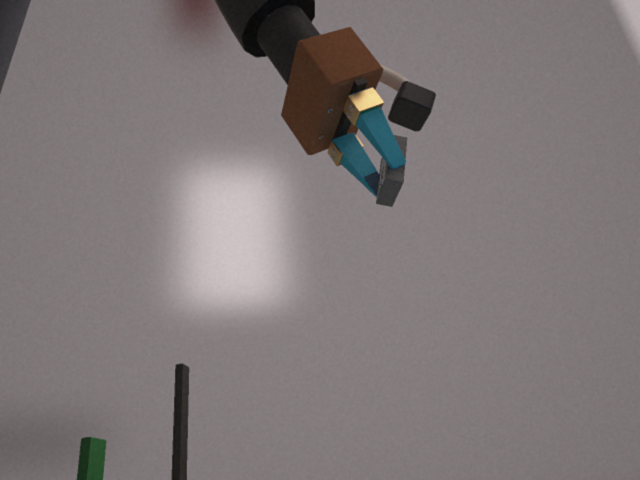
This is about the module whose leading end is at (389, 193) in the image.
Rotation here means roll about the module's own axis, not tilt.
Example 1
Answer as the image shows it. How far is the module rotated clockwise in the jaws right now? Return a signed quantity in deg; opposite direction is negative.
-5
